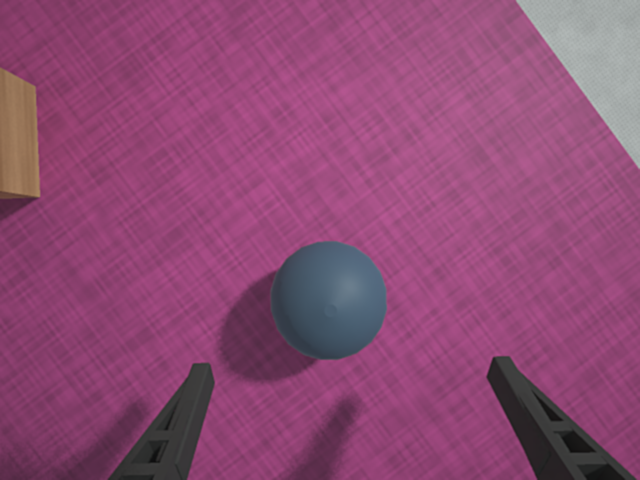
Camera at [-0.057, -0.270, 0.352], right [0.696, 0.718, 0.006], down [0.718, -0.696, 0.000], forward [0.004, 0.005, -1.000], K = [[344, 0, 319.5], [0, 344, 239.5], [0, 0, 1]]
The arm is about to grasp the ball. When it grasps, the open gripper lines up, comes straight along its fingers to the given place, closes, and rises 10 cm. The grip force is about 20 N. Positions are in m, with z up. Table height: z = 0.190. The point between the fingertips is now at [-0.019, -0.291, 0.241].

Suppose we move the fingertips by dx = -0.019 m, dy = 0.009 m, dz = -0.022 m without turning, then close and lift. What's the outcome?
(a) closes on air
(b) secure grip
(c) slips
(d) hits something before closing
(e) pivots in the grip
b

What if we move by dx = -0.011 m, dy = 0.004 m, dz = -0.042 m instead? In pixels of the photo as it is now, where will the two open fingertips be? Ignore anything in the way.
[230, 313] and [431, 309]
